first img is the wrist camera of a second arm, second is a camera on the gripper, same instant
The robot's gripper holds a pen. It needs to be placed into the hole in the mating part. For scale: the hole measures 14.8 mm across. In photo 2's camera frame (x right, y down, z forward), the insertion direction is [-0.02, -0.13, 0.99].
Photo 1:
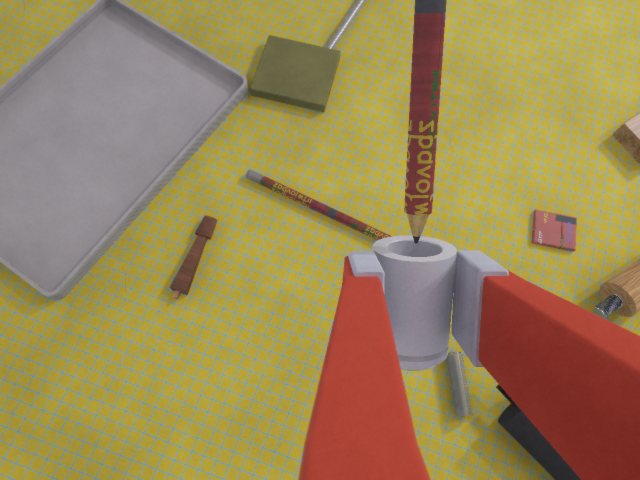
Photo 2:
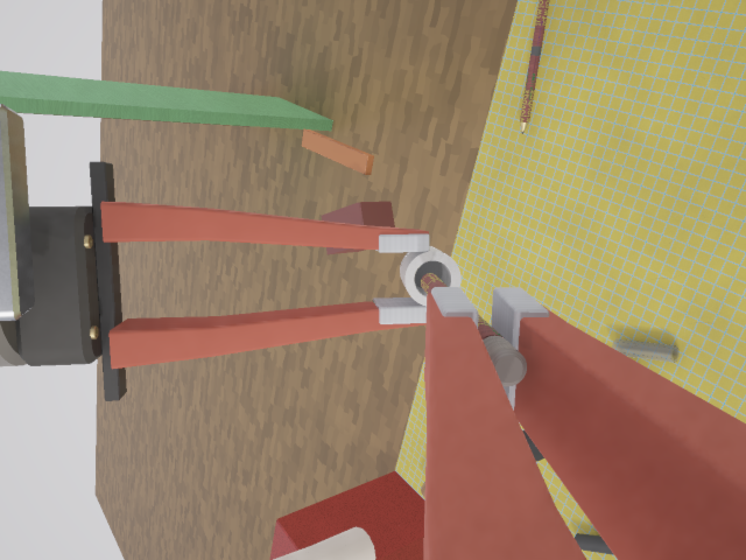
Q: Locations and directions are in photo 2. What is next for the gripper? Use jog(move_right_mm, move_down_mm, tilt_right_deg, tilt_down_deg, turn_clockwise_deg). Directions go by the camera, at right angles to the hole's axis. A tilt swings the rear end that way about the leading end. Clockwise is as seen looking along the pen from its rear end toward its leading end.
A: jog(2.5, 0.1, 0, 0, 0)
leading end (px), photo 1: [416, 243]
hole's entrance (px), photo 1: [414, 247]
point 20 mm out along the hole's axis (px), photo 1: [418, 174]
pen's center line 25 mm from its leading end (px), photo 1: [421, 148]
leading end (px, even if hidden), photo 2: [427, 279]
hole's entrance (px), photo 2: [433, 279]
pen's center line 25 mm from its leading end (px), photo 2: [435, 288]
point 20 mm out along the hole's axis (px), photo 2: [439, 286]
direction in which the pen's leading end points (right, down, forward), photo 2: [-0.02, -0.13, 0.99]
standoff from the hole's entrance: 2 mm
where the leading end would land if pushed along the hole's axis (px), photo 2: [426, 279]
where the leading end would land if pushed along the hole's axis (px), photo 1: [415, 250]
